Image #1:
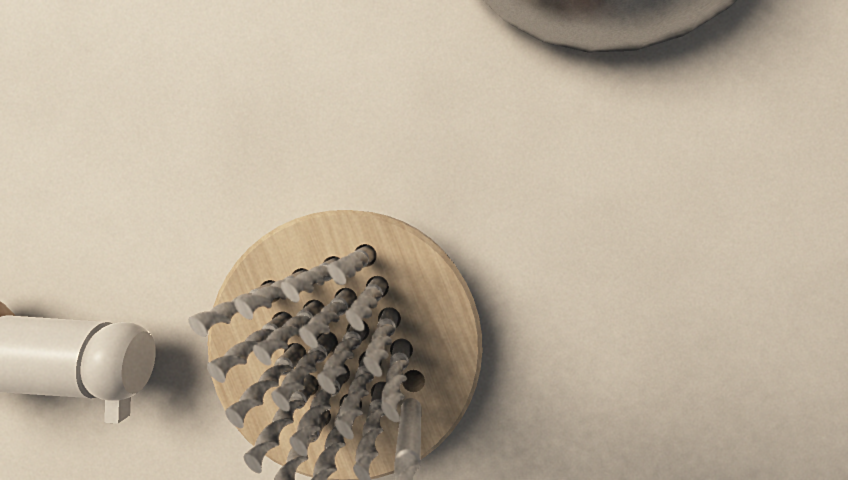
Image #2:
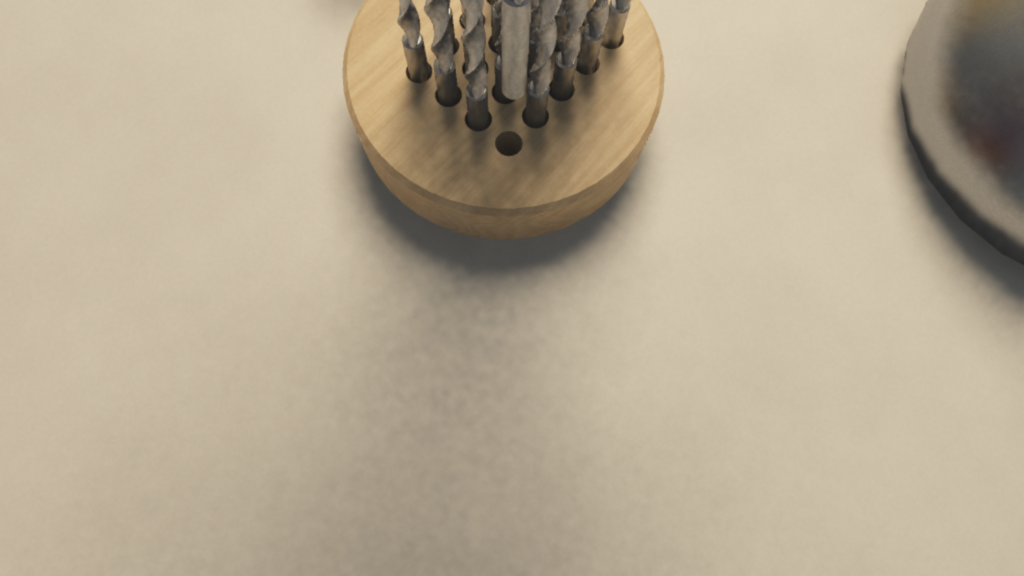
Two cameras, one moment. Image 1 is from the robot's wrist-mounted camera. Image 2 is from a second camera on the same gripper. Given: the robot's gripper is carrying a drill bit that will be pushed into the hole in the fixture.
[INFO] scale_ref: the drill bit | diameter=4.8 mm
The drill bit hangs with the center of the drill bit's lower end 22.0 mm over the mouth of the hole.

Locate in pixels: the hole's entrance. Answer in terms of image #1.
(413, 381)

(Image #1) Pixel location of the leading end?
(411, 407)

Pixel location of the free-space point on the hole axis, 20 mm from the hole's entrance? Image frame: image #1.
(411, 407)

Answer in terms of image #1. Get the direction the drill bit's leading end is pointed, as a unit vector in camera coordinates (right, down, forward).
[0.00, -0.05, 1.00]

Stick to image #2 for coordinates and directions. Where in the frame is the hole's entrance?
(508, 143)

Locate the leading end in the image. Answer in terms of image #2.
(513, 89)

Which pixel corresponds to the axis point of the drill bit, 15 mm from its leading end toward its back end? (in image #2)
(515, 43)

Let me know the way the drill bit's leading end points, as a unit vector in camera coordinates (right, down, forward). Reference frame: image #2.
[-0.01, 0.25, 0.97]

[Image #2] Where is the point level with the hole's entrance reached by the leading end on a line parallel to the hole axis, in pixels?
(511, 142)

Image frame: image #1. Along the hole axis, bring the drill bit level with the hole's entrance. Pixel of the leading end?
(413, 378)

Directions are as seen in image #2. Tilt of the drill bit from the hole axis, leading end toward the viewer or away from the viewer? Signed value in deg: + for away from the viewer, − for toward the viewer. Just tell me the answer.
0.2

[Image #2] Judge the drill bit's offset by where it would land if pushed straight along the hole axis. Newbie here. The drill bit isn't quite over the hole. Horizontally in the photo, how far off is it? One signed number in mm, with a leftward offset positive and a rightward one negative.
-1 mm

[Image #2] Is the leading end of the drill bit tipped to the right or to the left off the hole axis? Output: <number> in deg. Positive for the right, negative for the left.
0.3

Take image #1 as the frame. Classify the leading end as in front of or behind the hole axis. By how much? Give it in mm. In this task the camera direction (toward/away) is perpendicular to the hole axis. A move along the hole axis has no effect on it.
1 mm in front

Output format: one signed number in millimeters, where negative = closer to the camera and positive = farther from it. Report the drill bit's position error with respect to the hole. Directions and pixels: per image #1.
-1
